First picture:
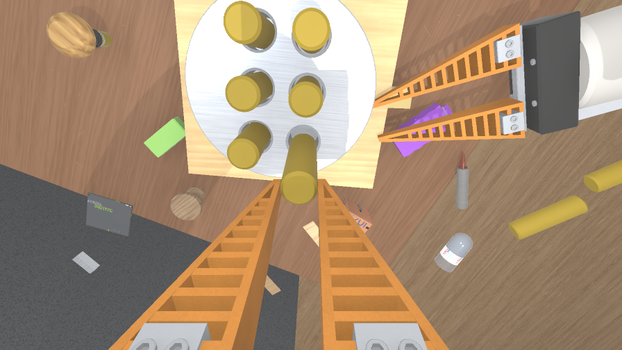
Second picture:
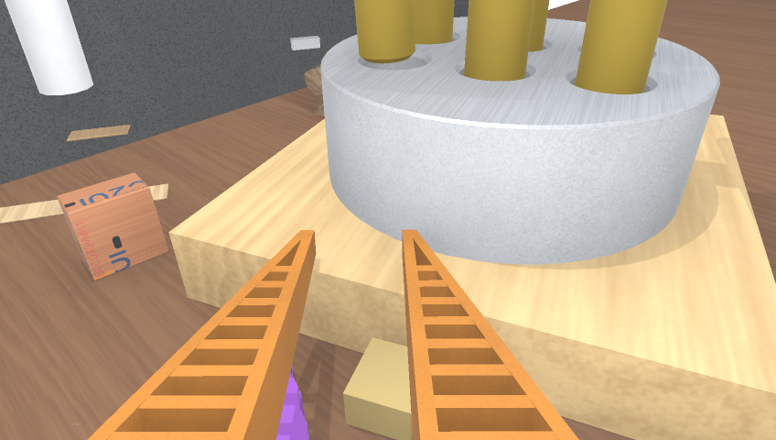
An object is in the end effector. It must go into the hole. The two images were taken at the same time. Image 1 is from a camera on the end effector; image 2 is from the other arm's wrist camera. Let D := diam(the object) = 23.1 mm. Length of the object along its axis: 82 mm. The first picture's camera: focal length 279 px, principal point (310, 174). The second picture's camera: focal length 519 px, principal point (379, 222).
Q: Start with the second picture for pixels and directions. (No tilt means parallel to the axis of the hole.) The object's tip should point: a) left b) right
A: a

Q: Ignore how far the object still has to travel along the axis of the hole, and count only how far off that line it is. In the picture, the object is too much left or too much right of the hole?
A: Too much left

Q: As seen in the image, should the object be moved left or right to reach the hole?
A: Right

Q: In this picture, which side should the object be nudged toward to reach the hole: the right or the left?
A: It should be nudged toward the right.
